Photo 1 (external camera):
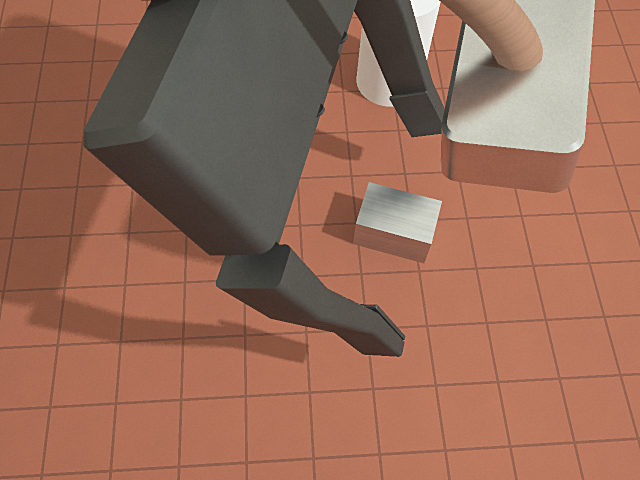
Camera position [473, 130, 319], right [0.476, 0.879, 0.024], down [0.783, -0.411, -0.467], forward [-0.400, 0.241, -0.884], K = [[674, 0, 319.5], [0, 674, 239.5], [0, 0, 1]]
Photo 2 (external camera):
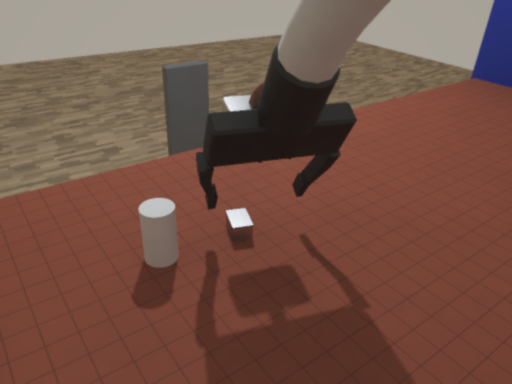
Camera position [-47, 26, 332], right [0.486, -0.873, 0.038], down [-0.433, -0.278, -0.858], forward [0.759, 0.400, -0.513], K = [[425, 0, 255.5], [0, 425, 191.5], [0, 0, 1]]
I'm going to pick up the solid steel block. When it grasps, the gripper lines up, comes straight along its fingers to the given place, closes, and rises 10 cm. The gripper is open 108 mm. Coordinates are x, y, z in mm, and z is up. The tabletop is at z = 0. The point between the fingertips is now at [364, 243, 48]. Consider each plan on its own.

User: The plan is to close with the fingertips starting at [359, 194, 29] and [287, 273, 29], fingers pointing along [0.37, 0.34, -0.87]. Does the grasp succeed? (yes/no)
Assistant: no

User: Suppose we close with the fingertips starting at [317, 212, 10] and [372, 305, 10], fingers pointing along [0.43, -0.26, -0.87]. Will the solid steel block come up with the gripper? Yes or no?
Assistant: Yes

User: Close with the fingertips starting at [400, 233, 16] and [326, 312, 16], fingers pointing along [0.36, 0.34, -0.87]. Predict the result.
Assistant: It's held firmly, and lifts cleanly.

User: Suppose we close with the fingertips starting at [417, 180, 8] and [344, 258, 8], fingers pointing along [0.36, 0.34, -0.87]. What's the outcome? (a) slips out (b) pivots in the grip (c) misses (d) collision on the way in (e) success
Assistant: d

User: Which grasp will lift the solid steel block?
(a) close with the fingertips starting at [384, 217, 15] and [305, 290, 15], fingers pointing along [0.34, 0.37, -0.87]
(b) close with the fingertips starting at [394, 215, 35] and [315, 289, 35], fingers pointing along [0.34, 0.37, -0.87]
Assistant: (a)
